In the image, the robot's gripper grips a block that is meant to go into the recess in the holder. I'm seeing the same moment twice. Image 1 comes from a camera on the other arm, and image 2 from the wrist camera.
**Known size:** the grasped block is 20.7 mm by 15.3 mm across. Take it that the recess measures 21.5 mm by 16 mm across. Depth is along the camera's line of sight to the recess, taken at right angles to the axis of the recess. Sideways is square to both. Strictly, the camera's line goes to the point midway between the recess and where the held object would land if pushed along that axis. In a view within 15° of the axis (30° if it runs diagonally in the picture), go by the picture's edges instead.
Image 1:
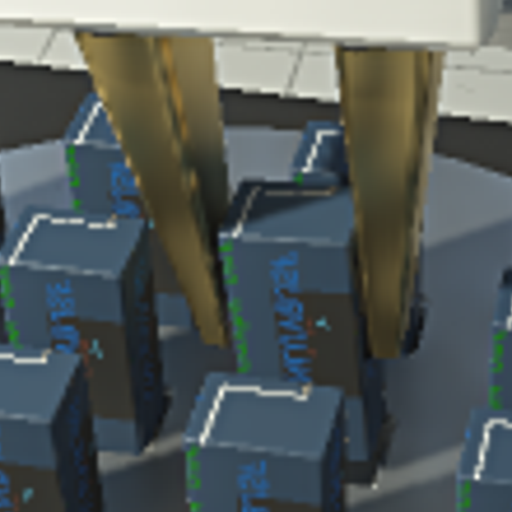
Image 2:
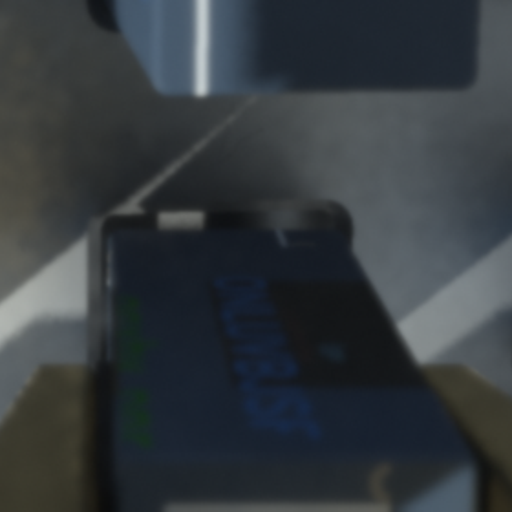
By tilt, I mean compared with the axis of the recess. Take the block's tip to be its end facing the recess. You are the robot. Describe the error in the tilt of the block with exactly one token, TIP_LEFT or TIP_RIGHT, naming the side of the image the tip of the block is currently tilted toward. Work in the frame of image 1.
TIP_RIGHT
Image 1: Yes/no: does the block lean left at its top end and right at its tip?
yes
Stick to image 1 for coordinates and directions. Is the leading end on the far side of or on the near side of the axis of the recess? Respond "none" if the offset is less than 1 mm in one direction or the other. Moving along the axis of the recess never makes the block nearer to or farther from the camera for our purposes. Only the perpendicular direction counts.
none
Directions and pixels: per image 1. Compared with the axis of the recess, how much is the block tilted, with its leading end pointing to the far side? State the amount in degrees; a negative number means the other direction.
-1
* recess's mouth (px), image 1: (320, 441)
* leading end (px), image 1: (320, 427)
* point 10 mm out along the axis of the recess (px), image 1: (319, 398)
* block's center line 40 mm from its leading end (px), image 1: (297, 238)
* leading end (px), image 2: (225, 312)
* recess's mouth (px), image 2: (220, 301)
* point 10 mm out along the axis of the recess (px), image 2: (238, 341)
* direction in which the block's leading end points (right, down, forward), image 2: [0.00, -0.14, 0.99]
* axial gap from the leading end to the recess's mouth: 3.1 mm
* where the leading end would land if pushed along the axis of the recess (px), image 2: (220, 300)
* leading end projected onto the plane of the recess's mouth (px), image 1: (320, 440)
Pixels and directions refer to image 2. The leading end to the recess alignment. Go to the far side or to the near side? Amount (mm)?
far side, 0.1 mm
